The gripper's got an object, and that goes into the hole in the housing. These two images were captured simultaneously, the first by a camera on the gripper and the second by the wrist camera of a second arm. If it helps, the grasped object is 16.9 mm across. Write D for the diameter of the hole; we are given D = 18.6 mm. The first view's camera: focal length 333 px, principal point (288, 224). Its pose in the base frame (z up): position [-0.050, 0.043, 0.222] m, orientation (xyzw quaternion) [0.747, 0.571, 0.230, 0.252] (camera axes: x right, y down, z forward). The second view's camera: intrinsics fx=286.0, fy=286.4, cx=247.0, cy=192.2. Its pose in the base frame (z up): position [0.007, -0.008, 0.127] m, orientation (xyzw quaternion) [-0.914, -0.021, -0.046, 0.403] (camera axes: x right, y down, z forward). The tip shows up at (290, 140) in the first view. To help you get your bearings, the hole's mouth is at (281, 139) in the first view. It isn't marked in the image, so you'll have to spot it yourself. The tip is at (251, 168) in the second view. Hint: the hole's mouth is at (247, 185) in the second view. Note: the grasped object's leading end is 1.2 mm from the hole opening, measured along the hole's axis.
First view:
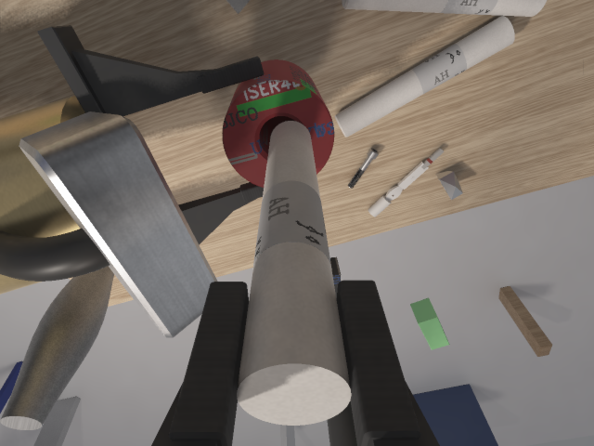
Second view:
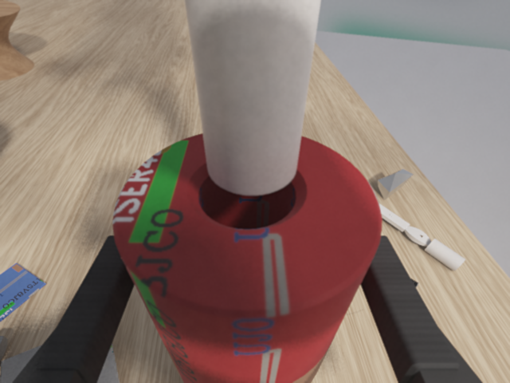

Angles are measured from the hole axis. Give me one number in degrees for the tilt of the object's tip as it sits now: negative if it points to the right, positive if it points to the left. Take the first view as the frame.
-3°
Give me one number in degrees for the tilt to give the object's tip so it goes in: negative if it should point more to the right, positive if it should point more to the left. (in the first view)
+3°
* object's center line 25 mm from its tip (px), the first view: (290, 165)
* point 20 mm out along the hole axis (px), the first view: (282, 158)
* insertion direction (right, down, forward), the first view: [-0.04, -0.56, 0.83]
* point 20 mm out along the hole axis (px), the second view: (247, 75)
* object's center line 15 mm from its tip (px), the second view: (252, 93)
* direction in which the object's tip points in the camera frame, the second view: [0.01, 0.72, 0.70]
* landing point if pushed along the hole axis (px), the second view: (251, 172)
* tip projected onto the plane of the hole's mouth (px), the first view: (290, 139)
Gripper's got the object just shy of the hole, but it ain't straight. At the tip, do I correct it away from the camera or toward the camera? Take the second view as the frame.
Toward
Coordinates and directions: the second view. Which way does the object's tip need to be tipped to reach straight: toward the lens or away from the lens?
Toward the lens, by 3°.
